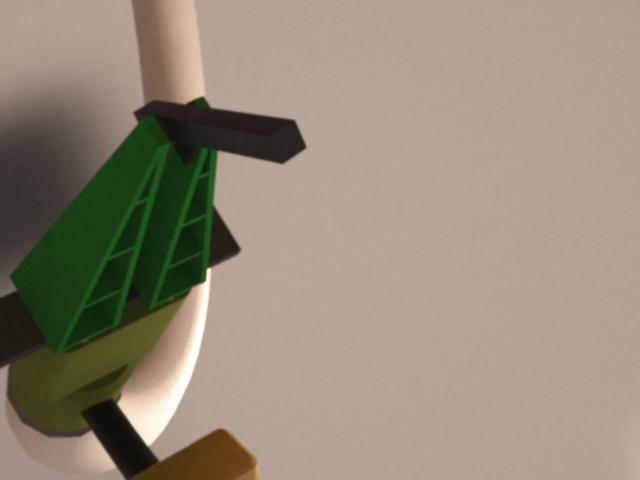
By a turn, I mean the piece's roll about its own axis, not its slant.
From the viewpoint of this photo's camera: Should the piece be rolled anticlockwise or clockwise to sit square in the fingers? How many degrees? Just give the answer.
10.6° clockwise

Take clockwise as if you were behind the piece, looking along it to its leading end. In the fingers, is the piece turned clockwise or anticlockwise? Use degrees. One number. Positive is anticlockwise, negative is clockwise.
-10.6
